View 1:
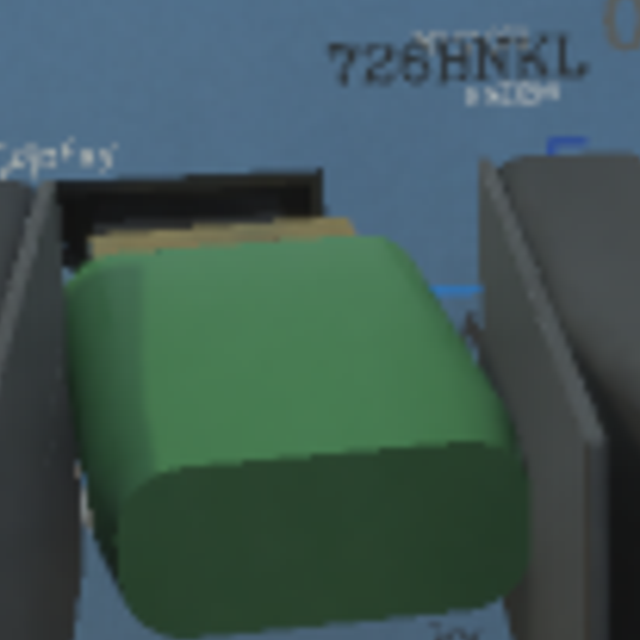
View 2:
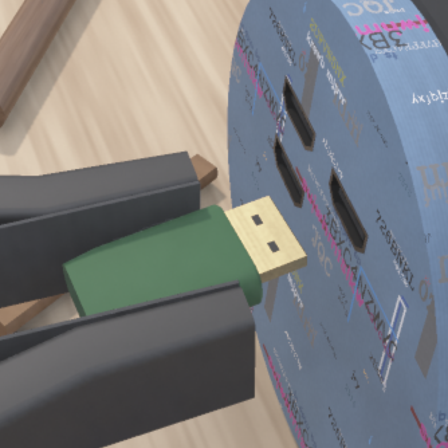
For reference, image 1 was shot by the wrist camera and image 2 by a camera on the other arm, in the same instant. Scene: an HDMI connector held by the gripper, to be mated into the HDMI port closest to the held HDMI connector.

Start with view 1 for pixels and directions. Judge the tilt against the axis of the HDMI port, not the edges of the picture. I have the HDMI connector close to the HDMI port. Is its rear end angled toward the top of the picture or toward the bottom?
Bottom

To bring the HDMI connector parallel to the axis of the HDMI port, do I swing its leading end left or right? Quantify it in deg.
right, 7.4°

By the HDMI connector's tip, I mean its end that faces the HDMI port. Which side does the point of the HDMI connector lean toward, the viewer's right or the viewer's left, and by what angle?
The viewer's left, 7.4°

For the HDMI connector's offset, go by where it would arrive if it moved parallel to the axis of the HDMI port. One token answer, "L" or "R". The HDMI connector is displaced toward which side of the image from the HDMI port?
R
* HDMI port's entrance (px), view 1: [187, 232]
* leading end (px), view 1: [220, 264]
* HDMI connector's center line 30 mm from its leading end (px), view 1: [302, 475]
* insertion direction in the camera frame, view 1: [-0.05, -0.23, 0.97]
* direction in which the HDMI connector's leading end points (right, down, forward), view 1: [-0.18, -0.36, 0.92]
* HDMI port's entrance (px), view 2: [346, 213]
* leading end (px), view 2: [288, 233]
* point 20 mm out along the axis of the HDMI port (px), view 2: [235, 231]
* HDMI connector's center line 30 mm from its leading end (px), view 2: [121, 296]
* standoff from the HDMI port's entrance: 11 mm
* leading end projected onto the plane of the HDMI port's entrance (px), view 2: [351, 223]
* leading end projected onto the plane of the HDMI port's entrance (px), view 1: [223, 231]

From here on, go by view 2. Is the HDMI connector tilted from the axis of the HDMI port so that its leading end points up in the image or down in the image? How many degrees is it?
up, 11.0°

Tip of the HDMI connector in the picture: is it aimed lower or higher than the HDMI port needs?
higher

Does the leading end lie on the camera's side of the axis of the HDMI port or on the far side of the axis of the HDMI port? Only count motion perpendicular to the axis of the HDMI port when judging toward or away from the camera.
camera's side

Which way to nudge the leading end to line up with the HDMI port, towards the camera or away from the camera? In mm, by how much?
away, 1 mm
